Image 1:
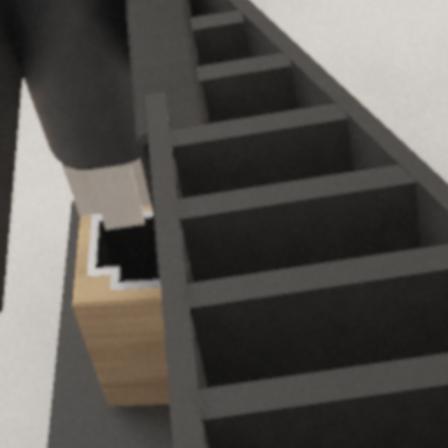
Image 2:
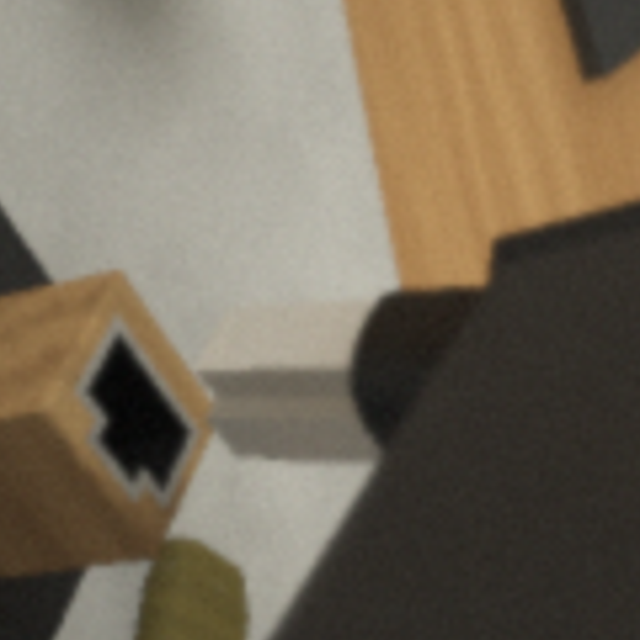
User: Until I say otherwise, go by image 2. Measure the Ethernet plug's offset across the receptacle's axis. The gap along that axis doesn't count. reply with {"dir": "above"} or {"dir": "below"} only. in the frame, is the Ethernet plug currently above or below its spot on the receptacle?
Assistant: {"dir": "above"}
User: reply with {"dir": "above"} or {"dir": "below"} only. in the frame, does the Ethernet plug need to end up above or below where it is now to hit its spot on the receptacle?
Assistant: {"dir": "below"}
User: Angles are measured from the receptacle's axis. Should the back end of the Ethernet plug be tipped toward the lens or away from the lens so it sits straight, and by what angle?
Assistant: Away from the lens, 5°
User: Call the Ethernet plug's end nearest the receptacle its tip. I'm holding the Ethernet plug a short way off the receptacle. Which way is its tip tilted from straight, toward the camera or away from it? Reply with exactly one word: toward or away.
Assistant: away
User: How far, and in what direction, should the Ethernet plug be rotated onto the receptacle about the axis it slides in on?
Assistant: 6 degrees clockwise
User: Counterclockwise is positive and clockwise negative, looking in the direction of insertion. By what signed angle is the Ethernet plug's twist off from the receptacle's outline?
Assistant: +6°
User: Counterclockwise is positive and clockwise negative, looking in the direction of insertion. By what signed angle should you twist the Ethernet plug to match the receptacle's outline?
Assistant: -6°
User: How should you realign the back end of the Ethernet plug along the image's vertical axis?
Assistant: Tilt it up
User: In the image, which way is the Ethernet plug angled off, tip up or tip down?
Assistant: Tip up
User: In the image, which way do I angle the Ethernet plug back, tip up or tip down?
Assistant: Tip down
